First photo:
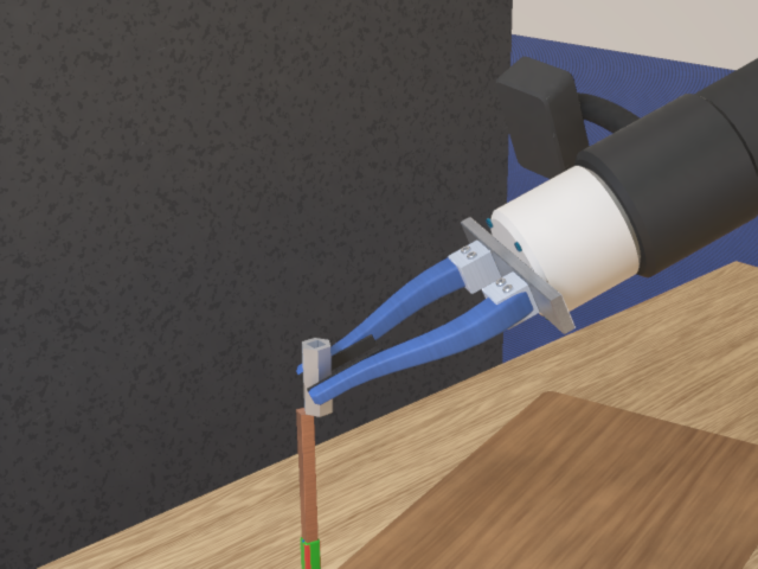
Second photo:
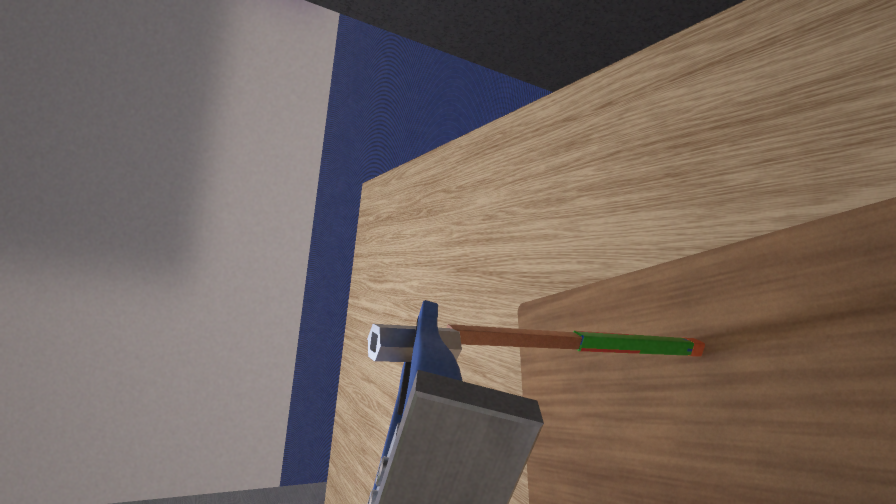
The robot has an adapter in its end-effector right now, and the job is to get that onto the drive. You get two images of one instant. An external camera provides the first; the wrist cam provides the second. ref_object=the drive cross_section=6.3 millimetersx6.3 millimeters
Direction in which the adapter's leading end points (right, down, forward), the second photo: [0.88, 0.13, 0.47]
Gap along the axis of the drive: 0 mm
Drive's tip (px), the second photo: [449, 334]
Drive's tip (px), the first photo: [304, 411]
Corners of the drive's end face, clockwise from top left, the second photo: [447, 323], [454, 329], [450, 344], [444, 338]
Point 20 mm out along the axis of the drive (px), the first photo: [303, 371]
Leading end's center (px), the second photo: [453, 345]

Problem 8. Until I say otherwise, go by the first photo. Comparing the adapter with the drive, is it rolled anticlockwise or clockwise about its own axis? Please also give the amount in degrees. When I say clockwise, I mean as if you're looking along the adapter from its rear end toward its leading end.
Anticlockwise, 12°

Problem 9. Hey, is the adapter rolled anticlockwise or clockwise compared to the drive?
Anticlockwise
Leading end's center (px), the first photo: [318, 410]
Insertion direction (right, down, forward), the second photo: [0.88, 0.13, 0.47]
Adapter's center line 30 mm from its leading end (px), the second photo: [382, 342]
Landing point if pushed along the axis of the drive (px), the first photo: [318, 410]
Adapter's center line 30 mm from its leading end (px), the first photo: [316, 351]
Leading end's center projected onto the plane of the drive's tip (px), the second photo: [453, 345]
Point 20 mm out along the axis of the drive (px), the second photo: [404, 331]

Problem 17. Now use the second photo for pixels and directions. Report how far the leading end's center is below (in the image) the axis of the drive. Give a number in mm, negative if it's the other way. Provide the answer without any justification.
4
